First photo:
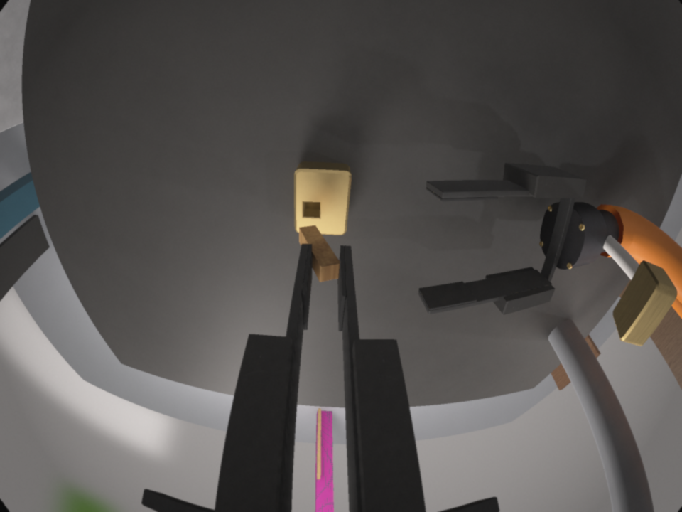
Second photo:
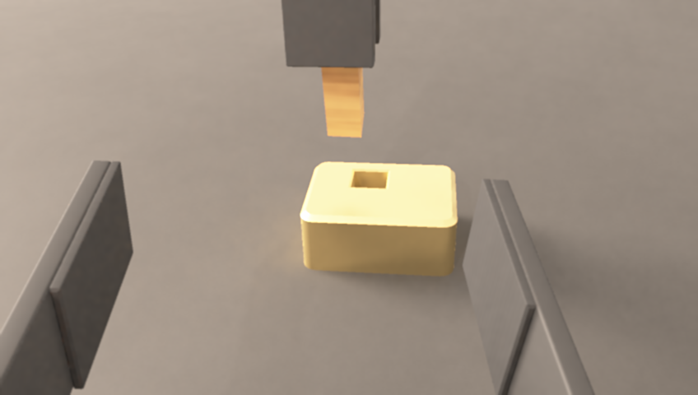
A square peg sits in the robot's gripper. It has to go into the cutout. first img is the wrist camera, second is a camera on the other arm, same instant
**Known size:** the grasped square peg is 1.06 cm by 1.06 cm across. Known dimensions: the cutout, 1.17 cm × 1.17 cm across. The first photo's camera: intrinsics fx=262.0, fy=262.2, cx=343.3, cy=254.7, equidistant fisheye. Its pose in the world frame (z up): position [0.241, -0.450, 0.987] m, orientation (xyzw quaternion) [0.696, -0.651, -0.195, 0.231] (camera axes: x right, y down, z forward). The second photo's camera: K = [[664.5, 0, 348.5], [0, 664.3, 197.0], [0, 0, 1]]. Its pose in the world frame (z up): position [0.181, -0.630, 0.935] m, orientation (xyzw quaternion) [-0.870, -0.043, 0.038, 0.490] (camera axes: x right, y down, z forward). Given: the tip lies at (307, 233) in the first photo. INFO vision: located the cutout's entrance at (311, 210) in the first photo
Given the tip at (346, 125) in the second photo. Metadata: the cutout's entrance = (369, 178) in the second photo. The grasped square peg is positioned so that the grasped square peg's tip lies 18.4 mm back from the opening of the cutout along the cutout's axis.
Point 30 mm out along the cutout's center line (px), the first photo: (307, 232)
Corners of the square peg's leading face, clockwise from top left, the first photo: (299, 227), (314, 225), (313, 238), (299, 240)
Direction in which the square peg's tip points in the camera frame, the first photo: [-0.39, -0.54, 0.75]
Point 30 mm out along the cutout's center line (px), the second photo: (368, 94)
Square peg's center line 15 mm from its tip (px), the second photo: (344, 91)
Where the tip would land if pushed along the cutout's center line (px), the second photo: (347, 175)
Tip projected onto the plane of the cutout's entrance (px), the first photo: (309, 219)
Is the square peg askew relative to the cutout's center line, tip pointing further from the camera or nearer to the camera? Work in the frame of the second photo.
Further
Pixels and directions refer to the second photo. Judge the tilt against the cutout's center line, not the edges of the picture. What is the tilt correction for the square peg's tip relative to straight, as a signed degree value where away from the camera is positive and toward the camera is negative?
-21°
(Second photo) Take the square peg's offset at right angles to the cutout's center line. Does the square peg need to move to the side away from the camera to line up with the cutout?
No
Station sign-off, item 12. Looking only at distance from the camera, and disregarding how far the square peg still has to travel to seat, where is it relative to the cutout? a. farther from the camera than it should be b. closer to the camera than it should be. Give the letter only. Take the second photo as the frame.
a
